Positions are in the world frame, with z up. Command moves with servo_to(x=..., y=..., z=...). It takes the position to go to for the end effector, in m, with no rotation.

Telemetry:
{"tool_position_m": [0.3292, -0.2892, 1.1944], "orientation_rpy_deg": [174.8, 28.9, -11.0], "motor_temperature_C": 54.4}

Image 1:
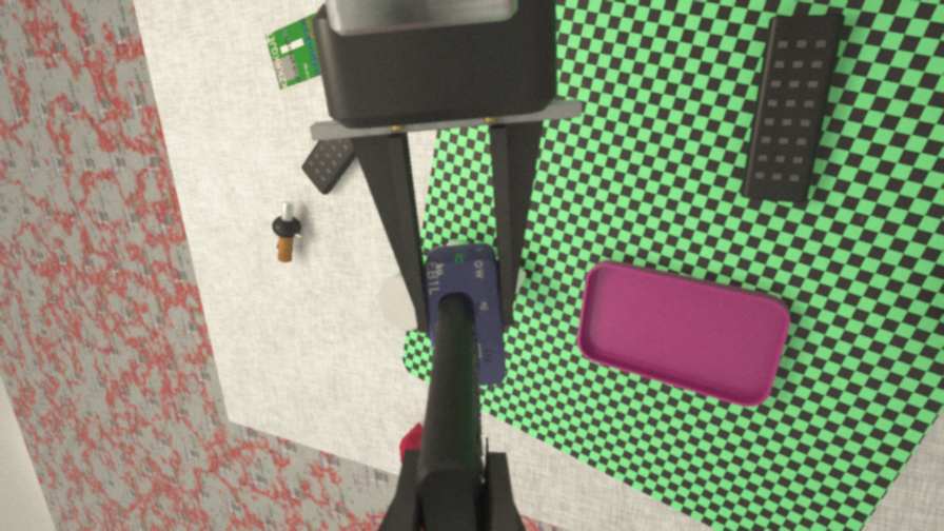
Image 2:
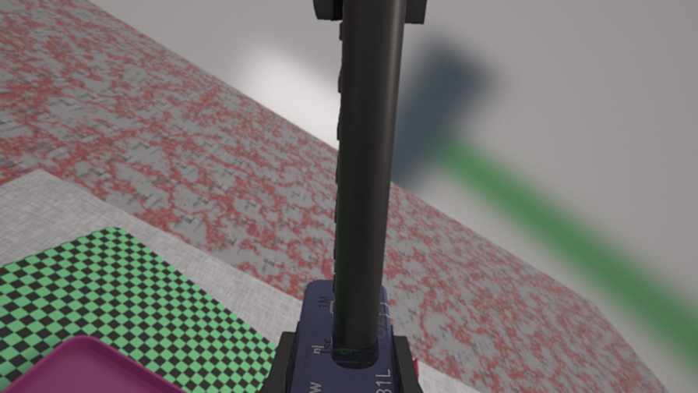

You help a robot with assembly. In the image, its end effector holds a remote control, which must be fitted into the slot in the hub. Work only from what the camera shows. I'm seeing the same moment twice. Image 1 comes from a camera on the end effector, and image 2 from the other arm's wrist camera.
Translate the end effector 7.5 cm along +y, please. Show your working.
Now at [0.3292, -0.2892, 1.1944]
Move by [0.0000, 0.0750, 0.0000]
x: 0.3292 + 0.0000 = 0.3292
y: -0.2892 + 0.0750 = -0.2142
z: 1.1944 + 0.0000 = 1.1944
So: servo_to(x=0.3292, y=-0.2142, z=1.1944)
